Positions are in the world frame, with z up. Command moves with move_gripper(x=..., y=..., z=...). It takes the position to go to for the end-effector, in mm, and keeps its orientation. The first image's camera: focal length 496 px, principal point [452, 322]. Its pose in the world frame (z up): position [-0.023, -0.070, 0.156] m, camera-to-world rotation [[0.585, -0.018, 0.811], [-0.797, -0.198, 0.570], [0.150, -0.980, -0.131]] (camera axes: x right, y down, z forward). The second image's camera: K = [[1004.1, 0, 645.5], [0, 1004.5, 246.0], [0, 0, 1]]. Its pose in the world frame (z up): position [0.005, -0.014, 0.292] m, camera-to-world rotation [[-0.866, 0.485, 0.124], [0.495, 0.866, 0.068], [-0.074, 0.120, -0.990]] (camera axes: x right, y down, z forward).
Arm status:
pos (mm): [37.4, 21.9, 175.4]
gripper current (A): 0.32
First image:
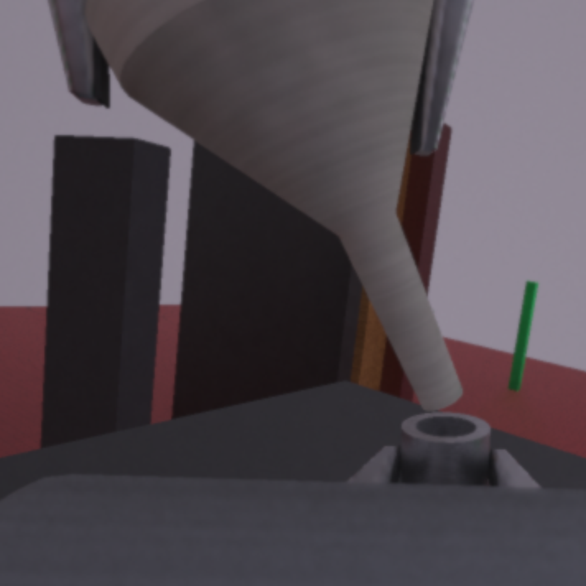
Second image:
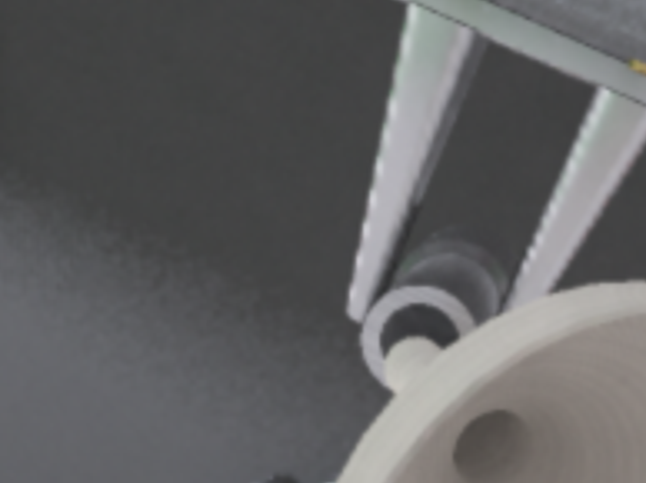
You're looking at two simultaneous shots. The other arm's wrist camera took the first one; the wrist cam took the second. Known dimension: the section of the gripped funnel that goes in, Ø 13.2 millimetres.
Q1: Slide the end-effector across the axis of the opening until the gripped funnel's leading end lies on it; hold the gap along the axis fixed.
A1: move_gripper(x=36.0, y=19.5, z=175.5)
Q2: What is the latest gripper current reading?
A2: 0.32 A
